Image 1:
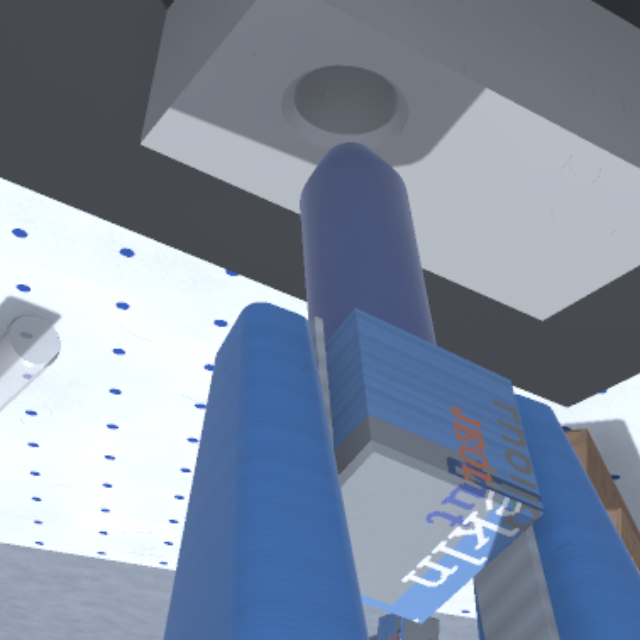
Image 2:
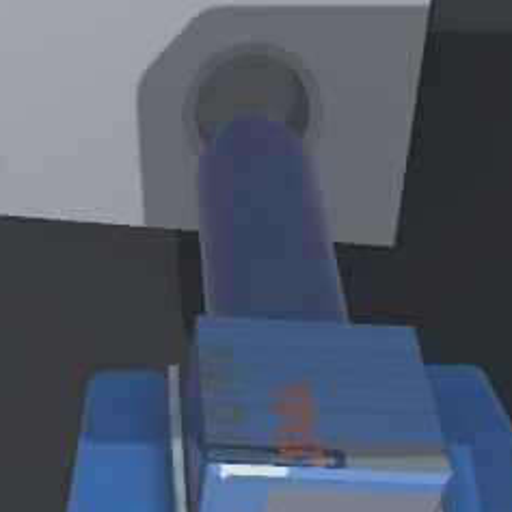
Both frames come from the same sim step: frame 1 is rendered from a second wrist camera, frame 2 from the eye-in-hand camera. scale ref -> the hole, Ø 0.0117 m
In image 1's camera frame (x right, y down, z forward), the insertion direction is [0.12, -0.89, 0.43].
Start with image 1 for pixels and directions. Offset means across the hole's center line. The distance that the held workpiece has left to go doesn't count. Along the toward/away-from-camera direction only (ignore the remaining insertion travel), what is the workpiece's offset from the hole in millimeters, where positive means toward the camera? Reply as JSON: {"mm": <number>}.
{"mm": 0.6}
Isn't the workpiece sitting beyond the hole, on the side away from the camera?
No
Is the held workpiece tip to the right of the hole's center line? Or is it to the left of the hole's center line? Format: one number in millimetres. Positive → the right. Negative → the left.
1.2
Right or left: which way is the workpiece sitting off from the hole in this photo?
right
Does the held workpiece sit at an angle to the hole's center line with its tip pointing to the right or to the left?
left
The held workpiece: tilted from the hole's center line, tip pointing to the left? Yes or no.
yes
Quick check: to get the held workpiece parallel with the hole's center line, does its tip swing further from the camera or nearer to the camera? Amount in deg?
nearer, 21 degrees
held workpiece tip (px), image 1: (349, 167)
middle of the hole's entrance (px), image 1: (344, 110)
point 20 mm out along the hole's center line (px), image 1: (327, 260)
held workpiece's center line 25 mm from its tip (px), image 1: (368, 313)
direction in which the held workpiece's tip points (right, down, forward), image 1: [-0.02, -0.69, 0.73]
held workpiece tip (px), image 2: (250, 138)
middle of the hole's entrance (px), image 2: (253, 114)
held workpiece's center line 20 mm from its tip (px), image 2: (268, 263)
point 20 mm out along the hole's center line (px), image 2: (267, 148)
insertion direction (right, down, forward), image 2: [0.01, -0.37, 0.93]
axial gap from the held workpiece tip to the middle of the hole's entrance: 8.3 mm
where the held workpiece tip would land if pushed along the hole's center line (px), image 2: (245, 125)
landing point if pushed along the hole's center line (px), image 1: (355, 107)
